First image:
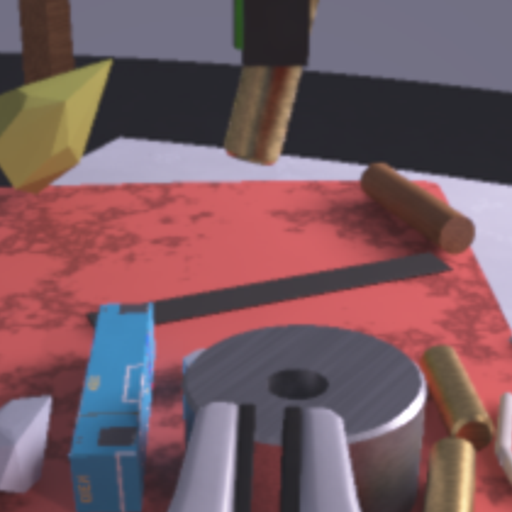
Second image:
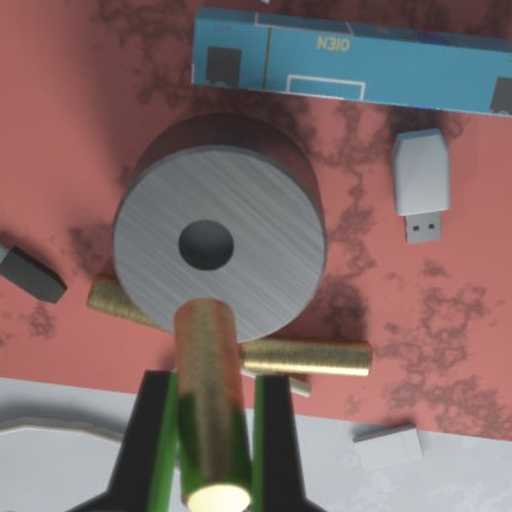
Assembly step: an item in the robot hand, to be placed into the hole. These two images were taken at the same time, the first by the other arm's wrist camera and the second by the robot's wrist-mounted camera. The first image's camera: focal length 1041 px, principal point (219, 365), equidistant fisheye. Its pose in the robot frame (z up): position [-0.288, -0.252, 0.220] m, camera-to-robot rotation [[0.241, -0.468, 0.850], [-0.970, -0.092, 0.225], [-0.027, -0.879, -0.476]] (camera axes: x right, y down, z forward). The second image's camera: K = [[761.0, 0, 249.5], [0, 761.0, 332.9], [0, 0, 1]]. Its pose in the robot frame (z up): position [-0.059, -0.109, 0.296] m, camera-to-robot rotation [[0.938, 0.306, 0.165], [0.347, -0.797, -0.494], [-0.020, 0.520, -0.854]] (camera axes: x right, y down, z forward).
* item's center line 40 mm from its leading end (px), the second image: (215, 460)
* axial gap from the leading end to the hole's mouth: 63.8 mm
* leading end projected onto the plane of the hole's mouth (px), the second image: (218, 210)
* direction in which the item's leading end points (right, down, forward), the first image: [-0.23, 0.92, 0.33]
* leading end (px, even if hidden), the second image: (203, 315)
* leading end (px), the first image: (249, 159)
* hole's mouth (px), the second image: (206, 245)
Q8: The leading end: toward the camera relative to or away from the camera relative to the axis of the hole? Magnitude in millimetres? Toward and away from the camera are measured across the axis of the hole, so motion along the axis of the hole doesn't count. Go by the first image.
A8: away, 2.3 mm
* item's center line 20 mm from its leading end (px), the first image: (268, 83)
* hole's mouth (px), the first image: (297, 384)
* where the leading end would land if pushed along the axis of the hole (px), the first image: (252, 379)
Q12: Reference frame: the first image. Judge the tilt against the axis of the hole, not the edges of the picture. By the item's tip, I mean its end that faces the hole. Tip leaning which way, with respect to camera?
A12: Toward the camera.
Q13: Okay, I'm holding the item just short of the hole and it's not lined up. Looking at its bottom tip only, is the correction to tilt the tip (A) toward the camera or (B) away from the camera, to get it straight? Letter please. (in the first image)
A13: B
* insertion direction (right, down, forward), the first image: [0.03, 0.88, 0.48]
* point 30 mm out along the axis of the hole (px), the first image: (297, 284)
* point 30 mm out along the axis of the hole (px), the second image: (198, 291)
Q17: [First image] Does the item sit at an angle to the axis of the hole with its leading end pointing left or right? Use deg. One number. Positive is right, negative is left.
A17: -14.5
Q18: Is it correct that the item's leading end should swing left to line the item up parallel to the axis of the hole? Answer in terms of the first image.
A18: no
